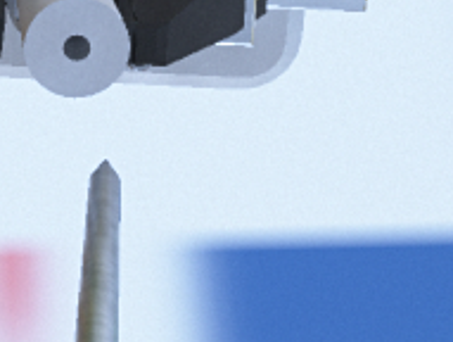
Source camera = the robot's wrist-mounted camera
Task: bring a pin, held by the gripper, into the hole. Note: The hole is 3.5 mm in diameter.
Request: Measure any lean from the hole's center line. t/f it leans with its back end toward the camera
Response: true

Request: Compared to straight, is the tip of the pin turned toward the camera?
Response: No

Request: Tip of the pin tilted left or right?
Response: Right

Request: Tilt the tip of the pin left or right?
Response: Left

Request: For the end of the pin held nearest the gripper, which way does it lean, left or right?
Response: left

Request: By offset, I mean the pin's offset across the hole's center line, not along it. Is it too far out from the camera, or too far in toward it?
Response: Too far out from the camera, 4.4 mm.

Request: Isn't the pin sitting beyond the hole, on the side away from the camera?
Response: Yes

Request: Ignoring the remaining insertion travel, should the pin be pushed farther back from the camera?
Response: No.
